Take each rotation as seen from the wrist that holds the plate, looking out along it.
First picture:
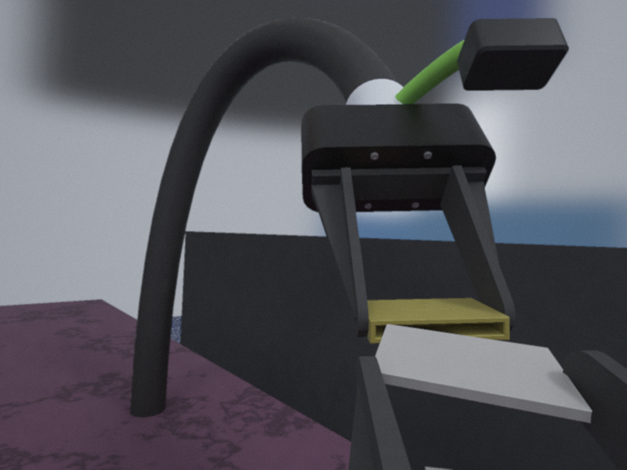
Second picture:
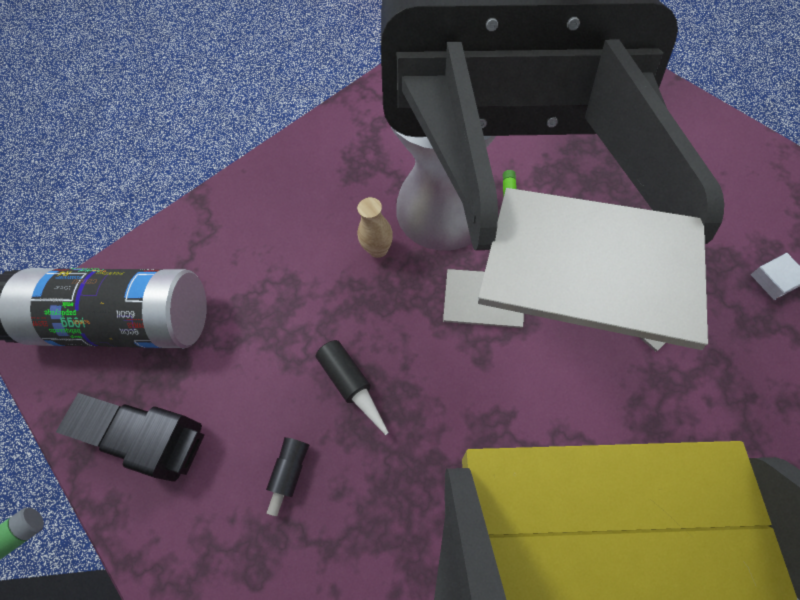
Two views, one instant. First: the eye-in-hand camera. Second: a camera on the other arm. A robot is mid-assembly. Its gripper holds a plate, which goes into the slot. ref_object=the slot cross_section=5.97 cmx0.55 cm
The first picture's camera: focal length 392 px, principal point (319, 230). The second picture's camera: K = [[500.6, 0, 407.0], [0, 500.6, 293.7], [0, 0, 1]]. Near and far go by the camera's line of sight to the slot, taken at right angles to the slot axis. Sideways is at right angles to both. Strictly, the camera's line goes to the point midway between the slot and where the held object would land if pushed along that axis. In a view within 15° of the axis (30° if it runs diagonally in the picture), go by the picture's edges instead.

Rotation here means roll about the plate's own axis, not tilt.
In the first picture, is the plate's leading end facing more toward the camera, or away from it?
away
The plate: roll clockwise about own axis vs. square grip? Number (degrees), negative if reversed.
4
